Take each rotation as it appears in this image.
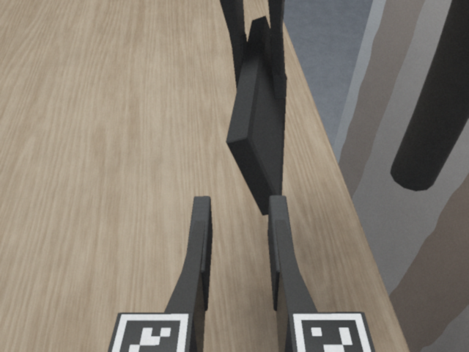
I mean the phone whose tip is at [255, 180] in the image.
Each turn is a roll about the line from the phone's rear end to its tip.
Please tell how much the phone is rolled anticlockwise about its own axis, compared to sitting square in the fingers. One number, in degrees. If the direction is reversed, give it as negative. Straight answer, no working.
13
